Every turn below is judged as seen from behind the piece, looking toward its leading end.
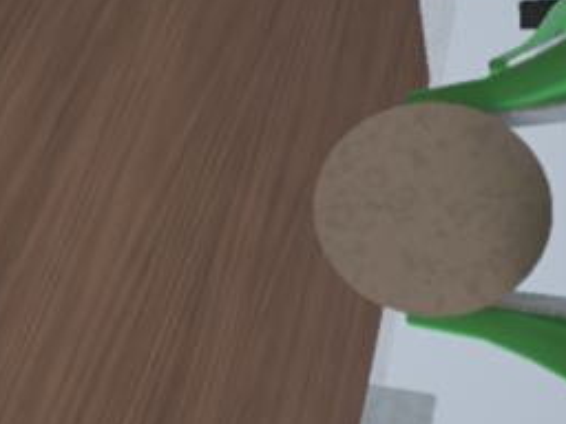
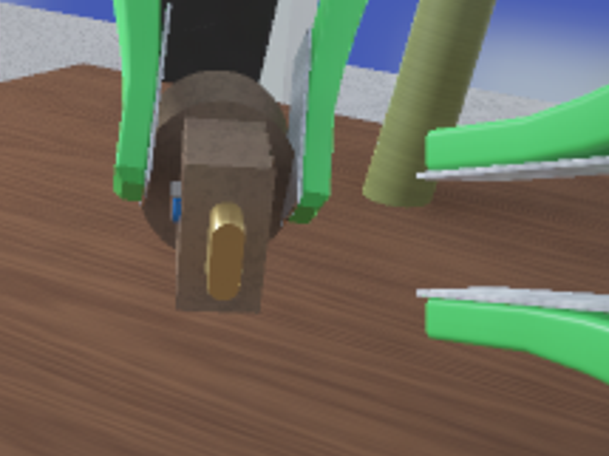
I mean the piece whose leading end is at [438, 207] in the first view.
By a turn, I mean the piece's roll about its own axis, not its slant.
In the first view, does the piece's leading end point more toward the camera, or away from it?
away
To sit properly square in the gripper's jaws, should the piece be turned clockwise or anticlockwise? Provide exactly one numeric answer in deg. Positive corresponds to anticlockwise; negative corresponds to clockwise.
5
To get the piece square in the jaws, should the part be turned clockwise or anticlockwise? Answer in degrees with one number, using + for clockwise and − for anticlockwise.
-5
